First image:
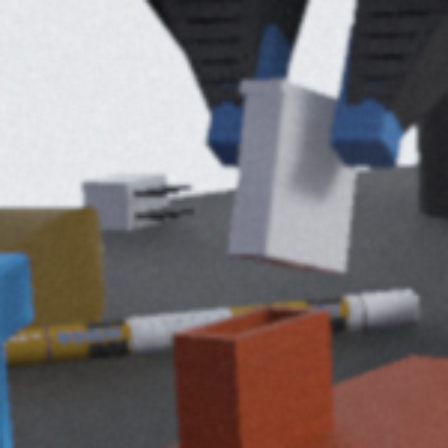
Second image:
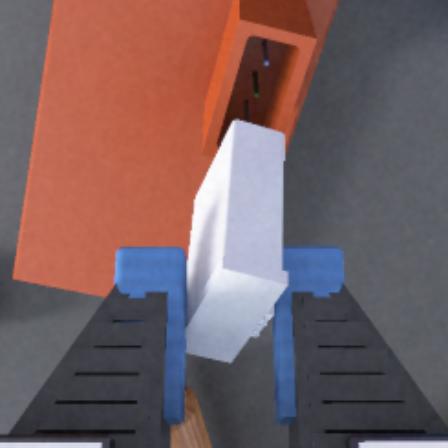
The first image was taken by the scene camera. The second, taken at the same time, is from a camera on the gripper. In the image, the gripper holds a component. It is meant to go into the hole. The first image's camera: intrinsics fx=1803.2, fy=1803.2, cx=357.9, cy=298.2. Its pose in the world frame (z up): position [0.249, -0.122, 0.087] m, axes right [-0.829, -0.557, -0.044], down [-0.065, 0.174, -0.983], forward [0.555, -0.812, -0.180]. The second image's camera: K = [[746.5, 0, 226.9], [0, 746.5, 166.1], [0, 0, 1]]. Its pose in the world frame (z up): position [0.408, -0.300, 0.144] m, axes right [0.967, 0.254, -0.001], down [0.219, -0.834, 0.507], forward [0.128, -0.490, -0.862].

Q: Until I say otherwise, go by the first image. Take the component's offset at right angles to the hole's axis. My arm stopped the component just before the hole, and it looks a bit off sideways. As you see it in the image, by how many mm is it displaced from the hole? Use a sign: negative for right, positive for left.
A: -6.3 mm

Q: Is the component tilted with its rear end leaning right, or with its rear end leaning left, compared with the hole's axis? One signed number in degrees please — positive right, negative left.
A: 9

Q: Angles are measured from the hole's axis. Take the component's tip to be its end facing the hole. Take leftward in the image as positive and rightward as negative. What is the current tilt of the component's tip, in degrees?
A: 9°

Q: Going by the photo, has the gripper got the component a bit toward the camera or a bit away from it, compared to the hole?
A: A bit away from the camera, 6.7 mm.

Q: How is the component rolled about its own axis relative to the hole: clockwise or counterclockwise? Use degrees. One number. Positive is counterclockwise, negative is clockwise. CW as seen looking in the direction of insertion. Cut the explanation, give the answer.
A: -5

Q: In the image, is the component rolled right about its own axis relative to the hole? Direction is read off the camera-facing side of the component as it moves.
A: no

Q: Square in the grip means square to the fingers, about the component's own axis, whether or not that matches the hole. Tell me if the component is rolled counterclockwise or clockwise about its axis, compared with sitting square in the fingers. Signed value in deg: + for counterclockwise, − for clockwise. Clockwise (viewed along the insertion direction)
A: -19

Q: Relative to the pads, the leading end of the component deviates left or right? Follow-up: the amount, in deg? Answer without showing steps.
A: left, 4°

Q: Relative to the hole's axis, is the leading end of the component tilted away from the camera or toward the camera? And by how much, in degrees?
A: toward, 14°

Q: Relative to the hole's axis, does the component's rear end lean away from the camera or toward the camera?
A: away
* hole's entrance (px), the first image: [251, 321]
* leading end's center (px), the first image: [287, 264]
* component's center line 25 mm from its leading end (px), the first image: [303, 116]
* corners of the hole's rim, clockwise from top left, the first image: [189, 331], [269, 307], [312, 311], [233, 336]
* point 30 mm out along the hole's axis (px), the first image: [241, 137]
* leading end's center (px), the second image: [237, 167]
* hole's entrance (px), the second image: [257, 99]
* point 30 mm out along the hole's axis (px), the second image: [264, 196]
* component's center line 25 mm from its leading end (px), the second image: [228, 297]
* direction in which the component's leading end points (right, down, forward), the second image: [0.06, -0.73, 0.68]
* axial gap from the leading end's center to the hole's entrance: 8.0 mm
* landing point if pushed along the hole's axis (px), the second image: [237, 144]
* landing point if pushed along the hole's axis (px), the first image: [289, 311]
